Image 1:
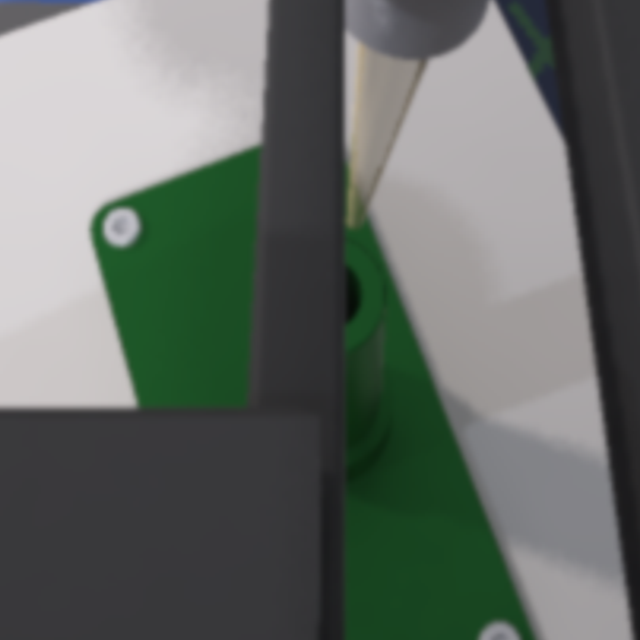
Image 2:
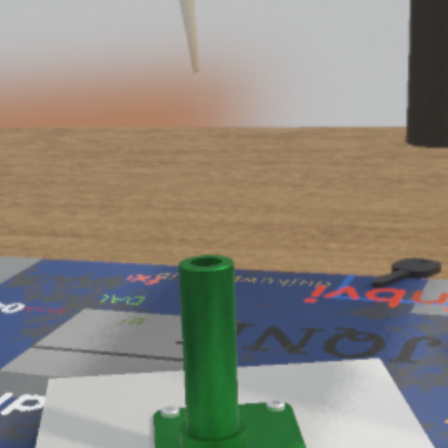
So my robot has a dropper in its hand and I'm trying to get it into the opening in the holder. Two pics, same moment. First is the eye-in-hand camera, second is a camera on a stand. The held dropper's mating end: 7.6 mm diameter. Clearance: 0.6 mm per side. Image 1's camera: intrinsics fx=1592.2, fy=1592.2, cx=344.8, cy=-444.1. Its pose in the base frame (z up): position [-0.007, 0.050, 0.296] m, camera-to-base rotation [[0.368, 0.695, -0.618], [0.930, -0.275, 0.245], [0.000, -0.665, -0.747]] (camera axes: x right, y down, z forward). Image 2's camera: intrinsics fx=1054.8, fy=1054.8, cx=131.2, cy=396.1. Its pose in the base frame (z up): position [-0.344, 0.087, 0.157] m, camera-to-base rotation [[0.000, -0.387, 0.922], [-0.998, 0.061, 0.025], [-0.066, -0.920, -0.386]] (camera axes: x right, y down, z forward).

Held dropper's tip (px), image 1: [354, 221]
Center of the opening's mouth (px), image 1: [328, 294]
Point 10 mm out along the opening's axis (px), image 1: [328, 268]
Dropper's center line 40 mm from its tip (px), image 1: [396, 35]
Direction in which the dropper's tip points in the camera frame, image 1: [-0.08, 0.70, 0.71]
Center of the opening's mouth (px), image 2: [206, 261]
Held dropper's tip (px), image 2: [196, 71]
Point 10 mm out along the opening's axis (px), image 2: [204, 225]
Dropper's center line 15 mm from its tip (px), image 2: [188, 10]
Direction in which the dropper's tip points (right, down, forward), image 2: [0.16, 0.91, 0.39]
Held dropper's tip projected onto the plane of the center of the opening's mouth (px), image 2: [203, 254]
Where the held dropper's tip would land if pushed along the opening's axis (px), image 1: [353, 357]
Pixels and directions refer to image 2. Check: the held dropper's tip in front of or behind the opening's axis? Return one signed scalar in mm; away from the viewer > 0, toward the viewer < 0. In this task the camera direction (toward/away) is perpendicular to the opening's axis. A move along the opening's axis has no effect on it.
+8.1
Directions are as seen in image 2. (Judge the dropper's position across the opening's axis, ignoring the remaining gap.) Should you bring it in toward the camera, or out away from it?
In toward the camera
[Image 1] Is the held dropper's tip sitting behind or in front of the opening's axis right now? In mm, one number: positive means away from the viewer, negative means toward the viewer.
-7.6
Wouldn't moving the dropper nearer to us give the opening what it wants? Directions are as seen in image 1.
No
